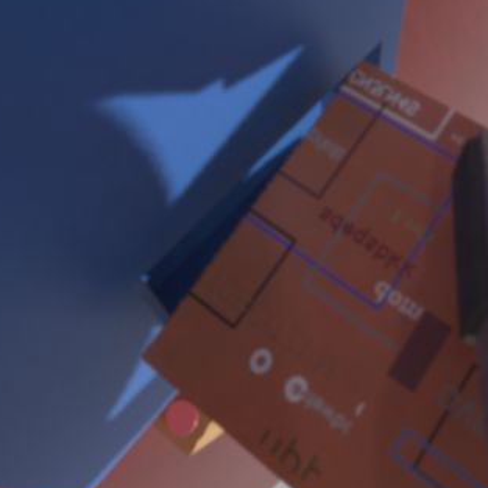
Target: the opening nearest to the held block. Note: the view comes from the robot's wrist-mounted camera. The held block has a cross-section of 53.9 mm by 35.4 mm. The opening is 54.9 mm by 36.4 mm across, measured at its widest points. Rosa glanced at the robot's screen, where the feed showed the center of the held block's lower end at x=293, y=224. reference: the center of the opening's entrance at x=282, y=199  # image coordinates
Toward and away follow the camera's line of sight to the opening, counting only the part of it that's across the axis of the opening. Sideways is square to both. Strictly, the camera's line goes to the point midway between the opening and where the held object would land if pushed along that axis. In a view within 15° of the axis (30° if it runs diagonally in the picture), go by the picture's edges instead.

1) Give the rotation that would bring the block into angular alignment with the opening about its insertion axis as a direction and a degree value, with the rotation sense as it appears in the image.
clockwise 16 deg
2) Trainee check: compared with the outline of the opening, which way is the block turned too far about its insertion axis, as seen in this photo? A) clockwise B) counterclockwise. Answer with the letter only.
B
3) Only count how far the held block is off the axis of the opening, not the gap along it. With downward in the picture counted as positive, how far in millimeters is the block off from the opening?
+2.5 mm
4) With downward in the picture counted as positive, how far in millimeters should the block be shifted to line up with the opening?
-2.5 mm
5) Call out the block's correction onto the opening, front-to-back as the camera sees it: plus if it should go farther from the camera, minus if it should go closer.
+7.1 mm
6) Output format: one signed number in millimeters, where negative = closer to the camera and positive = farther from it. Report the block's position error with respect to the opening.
-7.1
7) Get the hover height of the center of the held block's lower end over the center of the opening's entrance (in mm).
6.9
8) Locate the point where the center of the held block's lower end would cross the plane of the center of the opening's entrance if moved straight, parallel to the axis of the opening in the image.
x=263, y=202
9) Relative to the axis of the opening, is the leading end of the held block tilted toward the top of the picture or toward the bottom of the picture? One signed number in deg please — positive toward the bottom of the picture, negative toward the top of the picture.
+2
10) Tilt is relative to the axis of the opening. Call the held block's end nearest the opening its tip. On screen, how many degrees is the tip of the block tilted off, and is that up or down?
2°, down
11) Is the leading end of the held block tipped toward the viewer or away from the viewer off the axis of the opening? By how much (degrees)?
6° away
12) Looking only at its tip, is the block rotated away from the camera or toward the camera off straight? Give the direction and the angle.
Away from the camera, 6°
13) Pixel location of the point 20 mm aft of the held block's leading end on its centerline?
x=385, y=287
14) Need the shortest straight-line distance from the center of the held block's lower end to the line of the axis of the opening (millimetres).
7.5
